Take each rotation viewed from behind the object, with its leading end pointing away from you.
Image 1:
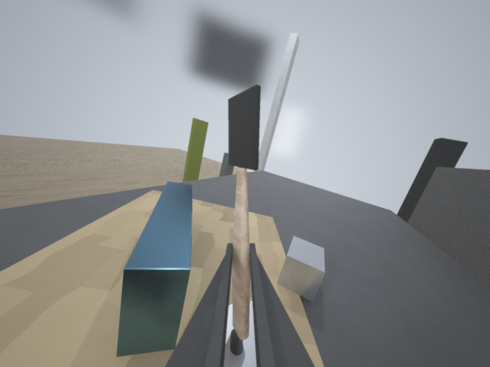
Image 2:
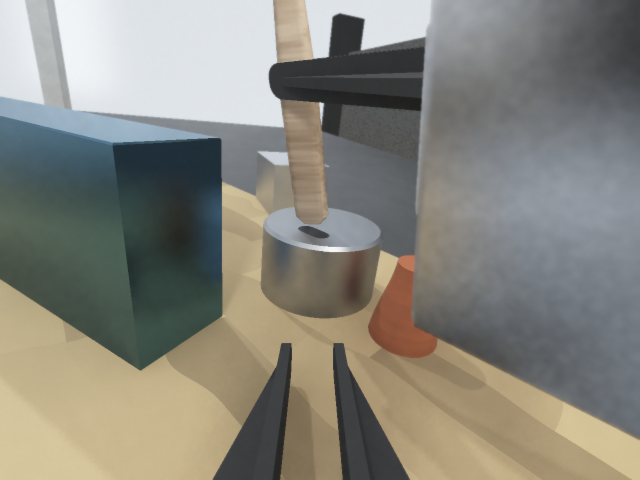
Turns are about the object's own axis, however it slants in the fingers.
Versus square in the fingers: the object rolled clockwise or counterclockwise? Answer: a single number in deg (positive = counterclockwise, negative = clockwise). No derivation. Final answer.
30
